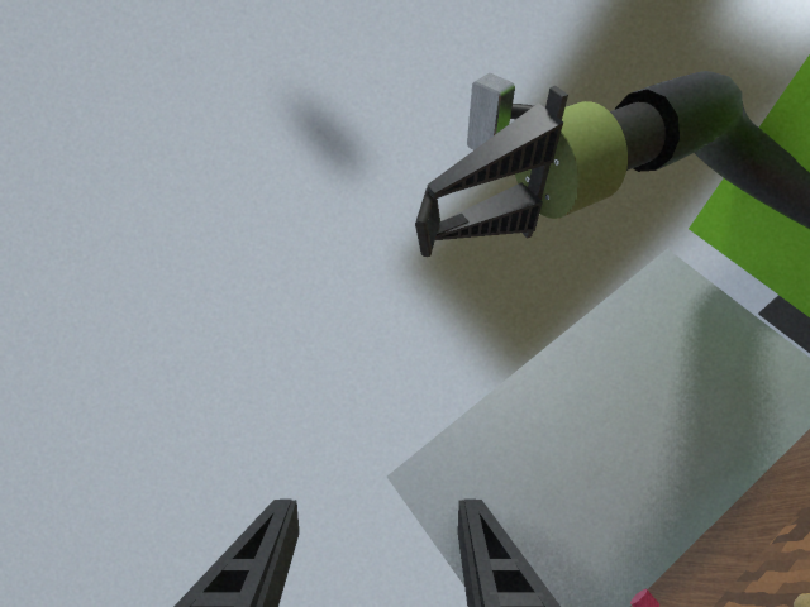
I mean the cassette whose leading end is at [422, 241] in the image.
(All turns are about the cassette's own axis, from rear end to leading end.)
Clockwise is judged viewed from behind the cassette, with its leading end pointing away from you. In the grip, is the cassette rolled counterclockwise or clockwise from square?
clockwise
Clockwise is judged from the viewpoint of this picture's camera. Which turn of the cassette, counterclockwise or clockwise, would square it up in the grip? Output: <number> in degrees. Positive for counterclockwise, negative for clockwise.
-8
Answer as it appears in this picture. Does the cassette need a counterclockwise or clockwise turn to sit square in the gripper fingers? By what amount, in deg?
clockwise, 8 deg
